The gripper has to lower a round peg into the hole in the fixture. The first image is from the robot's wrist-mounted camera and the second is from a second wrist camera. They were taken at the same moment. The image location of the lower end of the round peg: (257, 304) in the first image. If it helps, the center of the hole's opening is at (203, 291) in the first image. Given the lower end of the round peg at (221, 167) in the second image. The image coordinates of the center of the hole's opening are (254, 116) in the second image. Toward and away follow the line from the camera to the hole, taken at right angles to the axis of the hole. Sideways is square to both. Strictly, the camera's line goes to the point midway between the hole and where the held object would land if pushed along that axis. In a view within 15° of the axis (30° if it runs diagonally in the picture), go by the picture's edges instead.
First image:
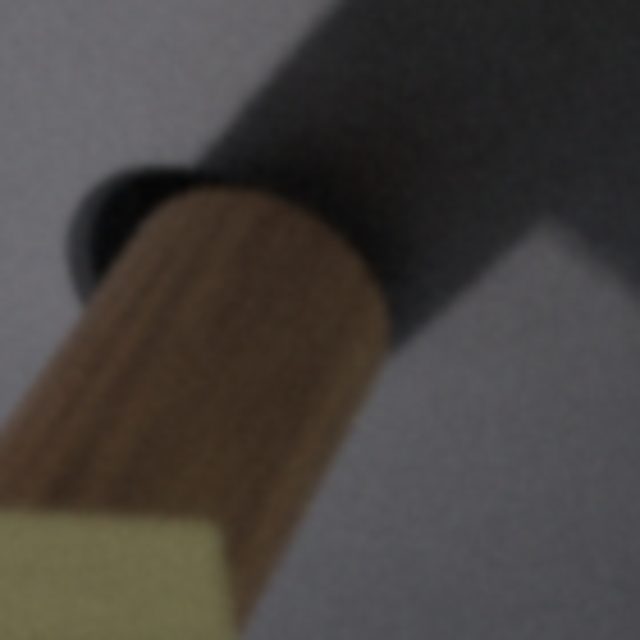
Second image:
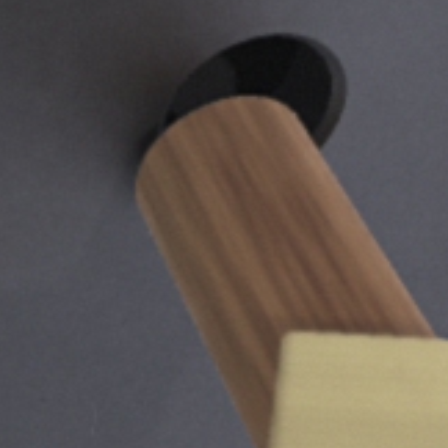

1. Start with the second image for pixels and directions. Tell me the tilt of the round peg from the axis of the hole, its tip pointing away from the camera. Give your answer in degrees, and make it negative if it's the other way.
-0.6
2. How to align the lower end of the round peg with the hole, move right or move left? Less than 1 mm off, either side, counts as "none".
Right
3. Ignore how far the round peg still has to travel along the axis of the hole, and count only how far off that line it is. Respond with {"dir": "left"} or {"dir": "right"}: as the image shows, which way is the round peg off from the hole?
{"dir": "left"}
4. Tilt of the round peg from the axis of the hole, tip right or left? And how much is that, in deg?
0.4° right
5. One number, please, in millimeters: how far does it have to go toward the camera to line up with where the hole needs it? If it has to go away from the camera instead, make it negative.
+0.8 mm
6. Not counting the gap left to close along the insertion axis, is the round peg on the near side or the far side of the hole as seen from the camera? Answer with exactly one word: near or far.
far
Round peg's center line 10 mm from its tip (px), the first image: (169, 447)
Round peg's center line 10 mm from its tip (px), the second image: (279, 270)
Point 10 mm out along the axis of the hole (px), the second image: (313, 213)
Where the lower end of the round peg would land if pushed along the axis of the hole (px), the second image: (212, 151)
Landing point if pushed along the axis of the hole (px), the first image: (271, 281)
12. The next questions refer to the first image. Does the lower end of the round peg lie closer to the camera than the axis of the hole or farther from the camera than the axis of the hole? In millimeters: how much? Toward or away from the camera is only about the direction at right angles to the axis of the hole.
2.9 mm closer
